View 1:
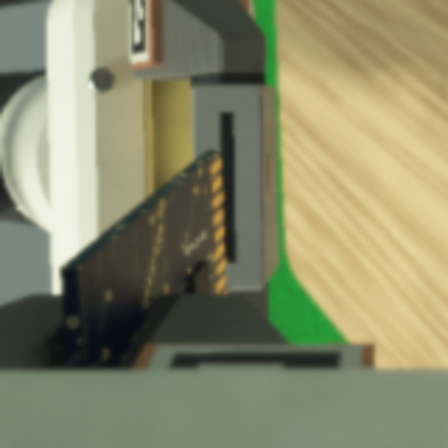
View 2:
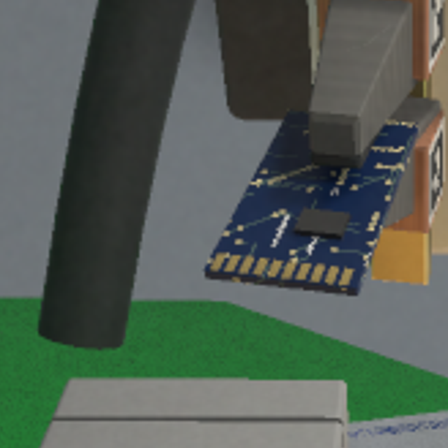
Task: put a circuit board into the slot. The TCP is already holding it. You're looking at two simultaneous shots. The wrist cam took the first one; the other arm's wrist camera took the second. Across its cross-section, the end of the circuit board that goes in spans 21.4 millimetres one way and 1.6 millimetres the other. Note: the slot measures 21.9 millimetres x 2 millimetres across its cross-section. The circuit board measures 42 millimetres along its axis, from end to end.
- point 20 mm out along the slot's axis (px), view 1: (207, 197)
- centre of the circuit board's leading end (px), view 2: (280, 284)
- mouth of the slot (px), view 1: (228, 187)
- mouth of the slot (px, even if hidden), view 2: (212, 413)
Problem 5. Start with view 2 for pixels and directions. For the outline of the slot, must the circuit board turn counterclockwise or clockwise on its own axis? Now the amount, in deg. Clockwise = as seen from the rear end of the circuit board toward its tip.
counterclockwise, 1°
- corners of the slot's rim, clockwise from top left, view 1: (219, 111), (234, 111), (236, 262), (222, 262)
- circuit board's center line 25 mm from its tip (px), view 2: (326, 180)
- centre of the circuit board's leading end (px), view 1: (218, 239)
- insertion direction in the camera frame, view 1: [-0.06, -0.05, 1.00]
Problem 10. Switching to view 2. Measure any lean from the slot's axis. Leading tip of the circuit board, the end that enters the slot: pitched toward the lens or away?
Away
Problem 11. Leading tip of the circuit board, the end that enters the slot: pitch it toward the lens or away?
Toward the lens
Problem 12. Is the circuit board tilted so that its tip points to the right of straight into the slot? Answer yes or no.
no
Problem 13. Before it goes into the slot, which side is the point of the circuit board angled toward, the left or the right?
It's angled toward the left.
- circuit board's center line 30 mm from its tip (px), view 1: (129, 335)
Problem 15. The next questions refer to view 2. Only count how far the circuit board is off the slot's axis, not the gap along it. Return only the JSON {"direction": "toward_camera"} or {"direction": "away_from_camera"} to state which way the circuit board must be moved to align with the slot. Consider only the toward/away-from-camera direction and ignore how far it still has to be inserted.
{"direction": "toward_camera"}
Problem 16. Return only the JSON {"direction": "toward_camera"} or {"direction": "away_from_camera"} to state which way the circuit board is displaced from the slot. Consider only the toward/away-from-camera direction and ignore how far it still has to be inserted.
{"direction": "away_from_camera"}
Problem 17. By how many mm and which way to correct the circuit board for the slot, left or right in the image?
5 mm left
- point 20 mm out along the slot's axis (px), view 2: (236, 314)
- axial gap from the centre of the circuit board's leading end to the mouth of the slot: 32 mm
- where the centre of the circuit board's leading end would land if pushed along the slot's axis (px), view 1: (248, 214)
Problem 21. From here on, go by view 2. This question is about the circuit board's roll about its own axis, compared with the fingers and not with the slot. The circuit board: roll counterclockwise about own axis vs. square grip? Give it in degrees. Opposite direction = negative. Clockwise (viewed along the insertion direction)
1
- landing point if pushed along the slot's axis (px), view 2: (250, 432)
